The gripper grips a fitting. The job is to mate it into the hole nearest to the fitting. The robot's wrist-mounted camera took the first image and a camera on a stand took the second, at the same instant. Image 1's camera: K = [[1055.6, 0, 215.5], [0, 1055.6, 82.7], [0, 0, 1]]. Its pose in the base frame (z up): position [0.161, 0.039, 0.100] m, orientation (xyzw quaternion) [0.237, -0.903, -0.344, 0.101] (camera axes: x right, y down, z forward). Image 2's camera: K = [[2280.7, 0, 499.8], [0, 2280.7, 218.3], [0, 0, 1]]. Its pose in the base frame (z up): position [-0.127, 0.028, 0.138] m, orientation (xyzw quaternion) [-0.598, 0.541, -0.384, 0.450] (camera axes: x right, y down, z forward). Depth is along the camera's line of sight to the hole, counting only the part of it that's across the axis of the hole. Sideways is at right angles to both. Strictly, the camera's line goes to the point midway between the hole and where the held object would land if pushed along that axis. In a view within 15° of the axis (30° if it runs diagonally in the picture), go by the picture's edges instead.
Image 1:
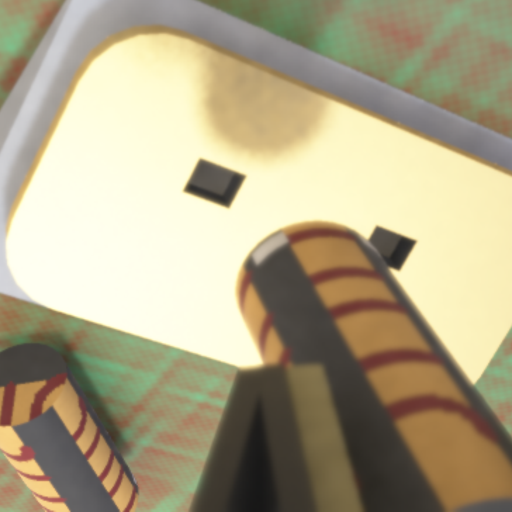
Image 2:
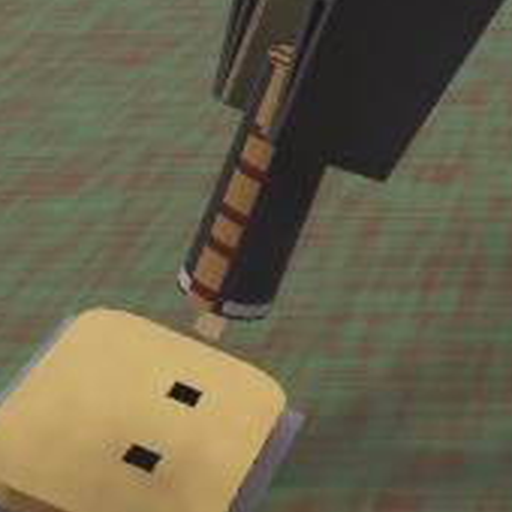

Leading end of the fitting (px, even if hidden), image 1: [293, 256]
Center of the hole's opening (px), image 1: [214, 183]
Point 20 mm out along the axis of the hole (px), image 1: [274, 300]
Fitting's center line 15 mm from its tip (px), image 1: [355, 362]
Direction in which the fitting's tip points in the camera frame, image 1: [-0.22, -0.34, 0.91]
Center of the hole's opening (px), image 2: [184, 394]
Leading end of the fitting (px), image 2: [210, 329]
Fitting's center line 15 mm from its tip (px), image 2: [254, 219]
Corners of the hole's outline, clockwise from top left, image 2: [176, 381], [202, 392], [193, 407], [166, 395]
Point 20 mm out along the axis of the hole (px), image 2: [241, 252]
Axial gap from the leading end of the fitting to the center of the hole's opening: 11 mm
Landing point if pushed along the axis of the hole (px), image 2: [178, 409]
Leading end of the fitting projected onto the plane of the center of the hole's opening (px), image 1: [257, 195]
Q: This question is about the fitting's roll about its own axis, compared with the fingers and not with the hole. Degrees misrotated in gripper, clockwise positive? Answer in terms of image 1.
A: +29.9°
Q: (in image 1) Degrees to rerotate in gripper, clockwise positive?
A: -29.9°
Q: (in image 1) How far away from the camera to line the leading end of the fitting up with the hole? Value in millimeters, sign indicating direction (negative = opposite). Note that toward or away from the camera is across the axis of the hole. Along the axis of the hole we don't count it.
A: -3
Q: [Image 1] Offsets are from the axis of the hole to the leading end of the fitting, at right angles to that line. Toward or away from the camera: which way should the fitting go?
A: Toward the camera
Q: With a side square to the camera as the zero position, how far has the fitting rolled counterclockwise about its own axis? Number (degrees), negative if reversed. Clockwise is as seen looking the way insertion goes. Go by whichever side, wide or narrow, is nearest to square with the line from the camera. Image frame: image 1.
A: 35.1
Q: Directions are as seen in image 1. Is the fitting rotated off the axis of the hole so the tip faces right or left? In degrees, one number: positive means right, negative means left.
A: 0.0
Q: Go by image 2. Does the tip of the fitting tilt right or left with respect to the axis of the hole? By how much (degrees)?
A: 0.0°
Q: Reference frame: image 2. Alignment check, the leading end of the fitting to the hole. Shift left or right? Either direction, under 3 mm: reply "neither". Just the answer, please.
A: neither
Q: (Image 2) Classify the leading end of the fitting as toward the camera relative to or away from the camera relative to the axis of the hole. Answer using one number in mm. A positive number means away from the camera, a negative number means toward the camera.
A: -4
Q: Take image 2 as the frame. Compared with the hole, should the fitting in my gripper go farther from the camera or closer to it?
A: It should go farther from the camera.
